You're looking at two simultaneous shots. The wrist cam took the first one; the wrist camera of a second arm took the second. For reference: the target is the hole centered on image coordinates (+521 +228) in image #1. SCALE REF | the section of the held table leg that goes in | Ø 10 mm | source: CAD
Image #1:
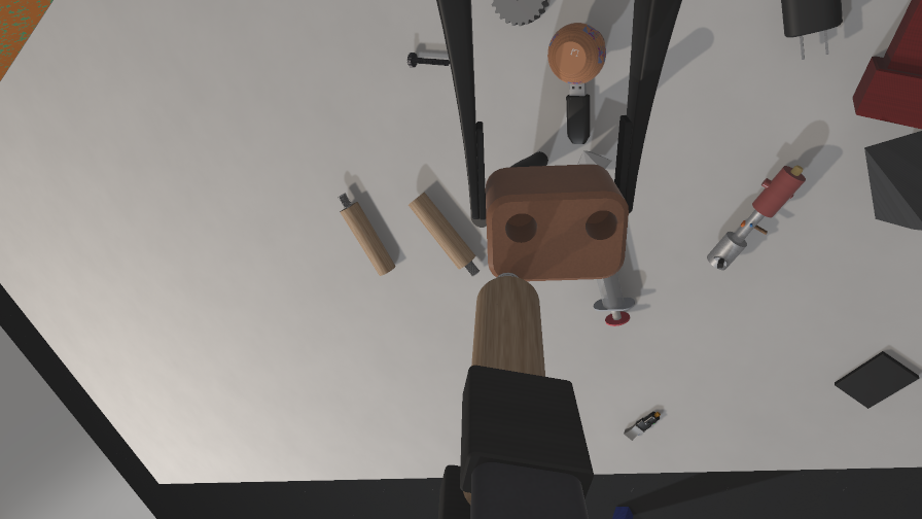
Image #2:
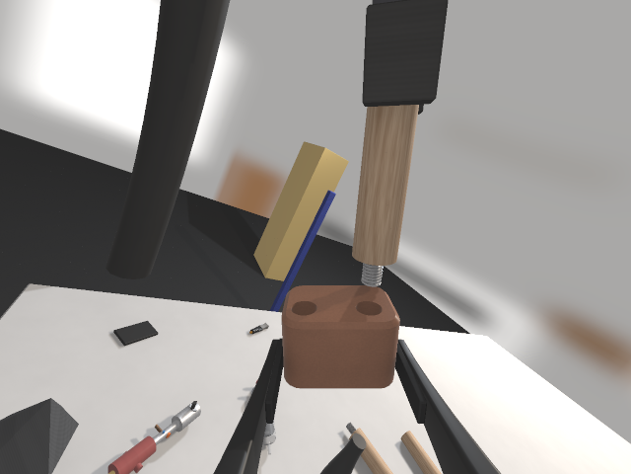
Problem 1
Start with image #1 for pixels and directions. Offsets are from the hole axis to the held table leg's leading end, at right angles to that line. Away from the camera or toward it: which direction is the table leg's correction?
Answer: Toward the camera.
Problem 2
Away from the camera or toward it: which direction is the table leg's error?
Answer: Away from the camera.
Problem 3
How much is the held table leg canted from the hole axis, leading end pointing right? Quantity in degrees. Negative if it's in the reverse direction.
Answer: 2
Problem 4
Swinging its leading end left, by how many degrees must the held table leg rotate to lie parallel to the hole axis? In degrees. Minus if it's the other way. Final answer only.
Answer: 2
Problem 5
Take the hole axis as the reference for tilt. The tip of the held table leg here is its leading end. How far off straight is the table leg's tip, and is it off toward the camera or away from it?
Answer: 2°, away from the camera
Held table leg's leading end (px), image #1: (507, 284)
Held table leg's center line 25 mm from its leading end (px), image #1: (507, 321)
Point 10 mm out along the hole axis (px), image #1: (523, 240)
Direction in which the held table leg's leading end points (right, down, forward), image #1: [0.07, -0.44, 0.90]
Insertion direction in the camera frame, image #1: [0.03, -0.46, 0.89]
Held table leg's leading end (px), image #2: (370, 282)
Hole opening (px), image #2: (368, 307)
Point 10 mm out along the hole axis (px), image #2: (370, 286)
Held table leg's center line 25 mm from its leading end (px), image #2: (376, 234)
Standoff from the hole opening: 1 mm
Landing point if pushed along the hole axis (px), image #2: (370, 284)
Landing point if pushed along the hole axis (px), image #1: (507, 282)
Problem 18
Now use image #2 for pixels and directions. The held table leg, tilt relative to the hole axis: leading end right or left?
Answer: Left
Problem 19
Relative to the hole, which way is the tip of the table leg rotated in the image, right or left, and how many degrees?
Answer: Left, 3 degrees
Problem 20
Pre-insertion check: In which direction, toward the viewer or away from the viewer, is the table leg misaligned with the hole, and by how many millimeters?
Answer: Away from the viewer, 22 mm
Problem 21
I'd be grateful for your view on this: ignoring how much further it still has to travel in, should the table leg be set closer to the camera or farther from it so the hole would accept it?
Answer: closer
